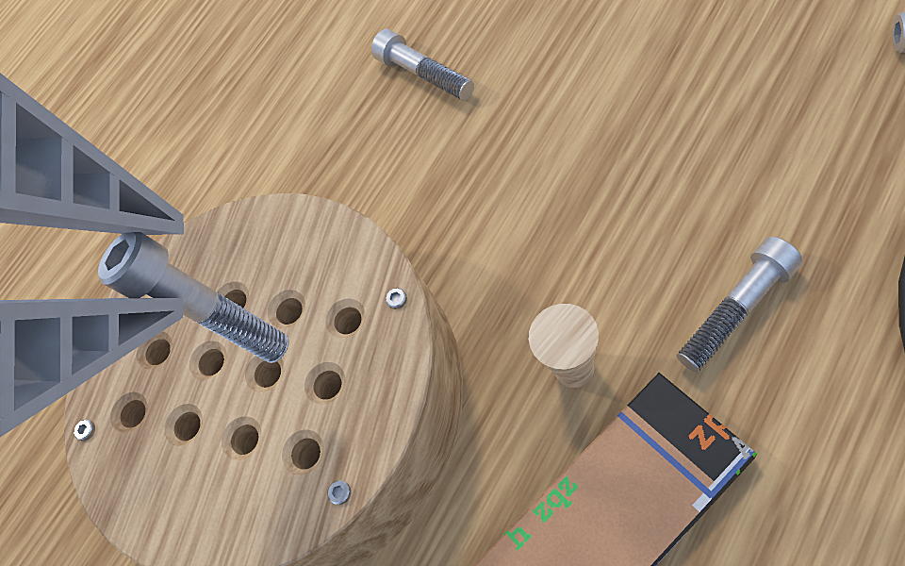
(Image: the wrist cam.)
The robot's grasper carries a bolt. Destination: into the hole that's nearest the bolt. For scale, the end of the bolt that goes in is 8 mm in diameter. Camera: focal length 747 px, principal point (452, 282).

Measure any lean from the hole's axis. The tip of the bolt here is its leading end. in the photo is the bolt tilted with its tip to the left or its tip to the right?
right
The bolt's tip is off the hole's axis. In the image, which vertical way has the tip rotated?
Down
